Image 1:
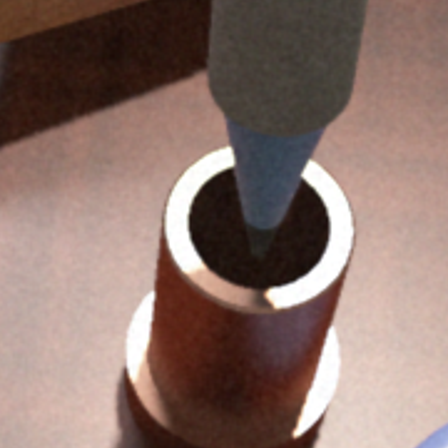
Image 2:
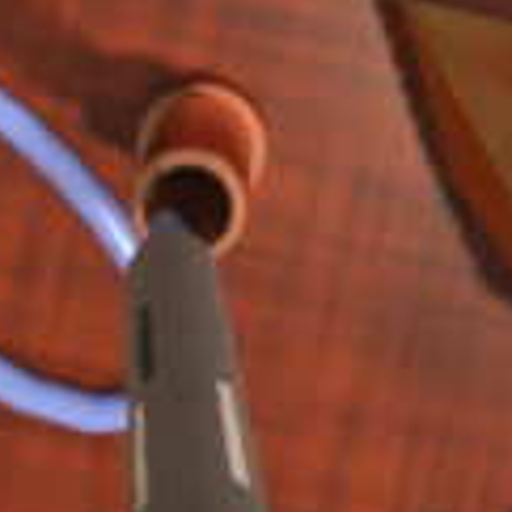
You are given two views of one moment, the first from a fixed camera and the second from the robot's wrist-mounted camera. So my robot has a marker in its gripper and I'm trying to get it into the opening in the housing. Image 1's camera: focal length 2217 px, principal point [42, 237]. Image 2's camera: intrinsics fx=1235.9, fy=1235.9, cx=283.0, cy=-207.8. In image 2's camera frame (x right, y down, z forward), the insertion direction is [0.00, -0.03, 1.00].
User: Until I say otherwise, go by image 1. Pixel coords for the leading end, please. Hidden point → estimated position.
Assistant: [258, 252]
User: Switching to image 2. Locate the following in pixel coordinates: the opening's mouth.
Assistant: [188, 209]
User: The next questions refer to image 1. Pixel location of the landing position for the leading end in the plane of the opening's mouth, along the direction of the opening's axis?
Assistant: [257, 259]
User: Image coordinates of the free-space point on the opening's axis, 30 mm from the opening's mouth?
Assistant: [294, 50]
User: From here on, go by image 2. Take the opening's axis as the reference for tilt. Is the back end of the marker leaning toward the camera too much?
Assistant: Yes
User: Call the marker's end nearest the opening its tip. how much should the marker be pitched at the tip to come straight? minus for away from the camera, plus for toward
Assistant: +2°
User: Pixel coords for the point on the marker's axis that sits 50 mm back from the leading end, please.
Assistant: [182, 374]
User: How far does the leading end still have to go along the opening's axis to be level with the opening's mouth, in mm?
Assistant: 1.3 mm
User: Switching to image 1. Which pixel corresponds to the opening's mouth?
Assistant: [259, 224]
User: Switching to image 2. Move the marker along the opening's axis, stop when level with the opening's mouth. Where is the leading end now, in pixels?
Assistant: [164, 204]
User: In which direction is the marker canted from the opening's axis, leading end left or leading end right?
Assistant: Left
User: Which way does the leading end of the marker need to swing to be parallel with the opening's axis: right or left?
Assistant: Right
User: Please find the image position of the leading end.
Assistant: [163, 207]
